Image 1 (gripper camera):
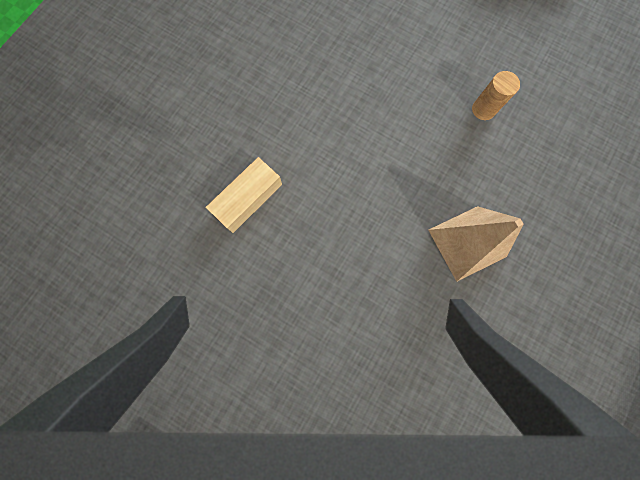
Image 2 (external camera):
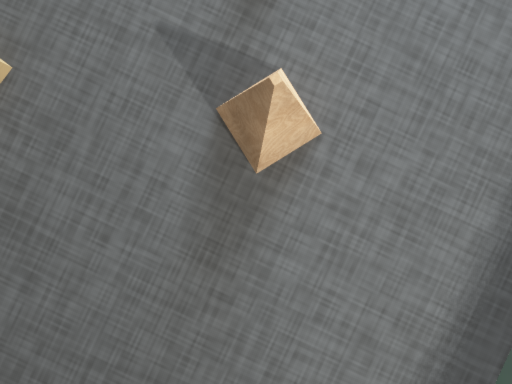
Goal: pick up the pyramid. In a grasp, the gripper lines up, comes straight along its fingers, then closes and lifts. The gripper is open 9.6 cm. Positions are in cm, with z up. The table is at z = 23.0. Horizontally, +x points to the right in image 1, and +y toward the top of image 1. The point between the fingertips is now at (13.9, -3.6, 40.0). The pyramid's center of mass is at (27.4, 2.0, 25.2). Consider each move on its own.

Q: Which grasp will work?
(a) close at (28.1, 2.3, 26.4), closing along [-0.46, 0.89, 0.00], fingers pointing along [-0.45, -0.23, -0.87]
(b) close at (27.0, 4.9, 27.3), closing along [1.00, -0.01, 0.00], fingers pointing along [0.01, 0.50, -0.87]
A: (a)

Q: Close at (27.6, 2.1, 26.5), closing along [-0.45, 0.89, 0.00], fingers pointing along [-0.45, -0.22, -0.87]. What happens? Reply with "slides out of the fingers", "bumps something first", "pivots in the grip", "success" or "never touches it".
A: success

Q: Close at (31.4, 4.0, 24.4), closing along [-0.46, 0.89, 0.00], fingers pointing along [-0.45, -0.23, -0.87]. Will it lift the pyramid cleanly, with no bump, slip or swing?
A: No

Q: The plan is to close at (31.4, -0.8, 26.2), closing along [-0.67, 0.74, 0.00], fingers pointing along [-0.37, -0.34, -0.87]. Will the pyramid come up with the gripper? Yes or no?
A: No

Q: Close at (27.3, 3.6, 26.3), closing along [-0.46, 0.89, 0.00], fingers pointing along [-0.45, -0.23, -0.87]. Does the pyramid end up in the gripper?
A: Yes

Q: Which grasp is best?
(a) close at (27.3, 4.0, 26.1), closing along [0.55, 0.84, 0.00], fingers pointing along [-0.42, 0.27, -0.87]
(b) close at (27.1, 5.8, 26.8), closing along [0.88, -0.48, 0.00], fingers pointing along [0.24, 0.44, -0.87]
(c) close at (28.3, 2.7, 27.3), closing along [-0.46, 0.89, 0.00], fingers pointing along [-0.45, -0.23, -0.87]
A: (c)

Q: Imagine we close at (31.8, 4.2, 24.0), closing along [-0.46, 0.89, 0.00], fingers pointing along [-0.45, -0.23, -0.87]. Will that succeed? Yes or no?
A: No

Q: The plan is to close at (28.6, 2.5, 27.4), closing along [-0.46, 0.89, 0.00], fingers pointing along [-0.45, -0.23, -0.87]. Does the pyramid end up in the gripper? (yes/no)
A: yes

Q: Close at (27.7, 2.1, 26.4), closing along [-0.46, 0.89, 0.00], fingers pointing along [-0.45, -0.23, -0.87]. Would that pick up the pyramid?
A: Yes
